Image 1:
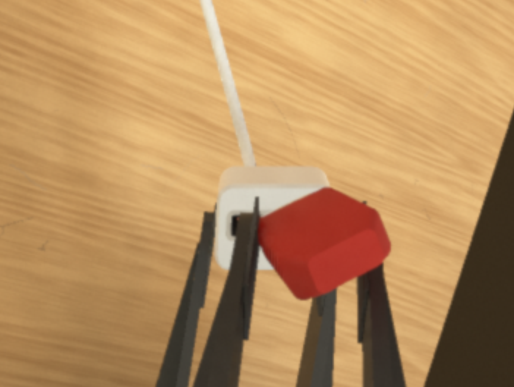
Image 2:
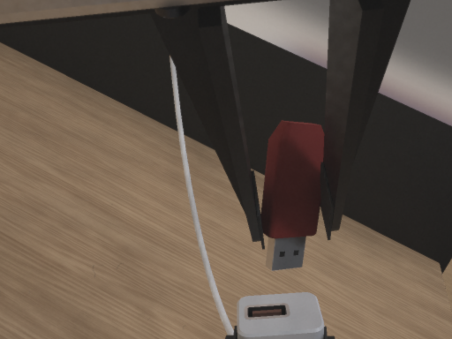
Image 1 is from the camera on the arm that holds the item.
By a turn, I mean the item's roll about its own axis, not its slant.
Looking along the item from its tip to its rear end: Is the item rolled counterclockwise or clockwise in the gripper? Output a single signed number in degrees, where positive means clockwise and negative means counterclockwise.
25
